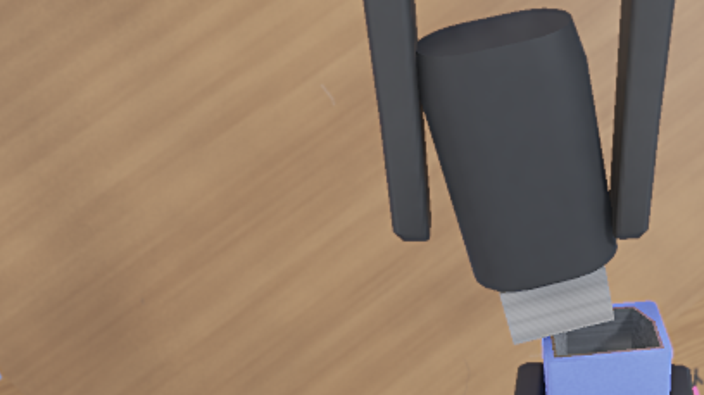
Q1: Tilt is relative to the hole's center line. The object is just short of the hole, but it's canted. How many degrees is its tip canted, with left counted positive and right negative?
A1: -8.3°
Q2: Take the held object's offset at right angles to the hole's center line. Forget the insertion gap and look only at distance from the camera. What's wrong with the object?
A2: Too close to the camera.
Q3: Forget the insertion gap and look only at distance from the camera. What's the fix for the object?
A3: Move it away from the camera.
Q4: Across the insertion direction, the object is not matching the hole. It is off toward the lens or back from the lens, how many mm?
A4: Toward the lens, 1.8 mm.
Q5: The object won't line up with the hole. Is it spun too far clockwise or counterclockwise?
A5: It's spun 4.1° too far counterclockwise.
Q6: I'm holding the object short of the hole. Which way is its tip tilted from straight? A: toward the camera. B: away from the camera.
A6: B
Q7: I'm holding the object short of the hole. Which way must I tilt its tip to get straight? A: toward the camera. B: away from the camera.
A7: A
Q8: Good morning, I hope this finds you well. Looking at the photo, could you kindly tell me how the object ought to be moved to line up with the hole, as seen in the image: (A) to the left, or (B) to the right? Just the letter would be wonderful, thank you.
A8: B
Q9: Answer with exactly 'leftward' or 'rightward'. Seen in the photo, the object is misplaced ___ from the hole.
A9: leftward
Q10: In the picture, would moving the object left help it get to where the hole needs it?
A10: No
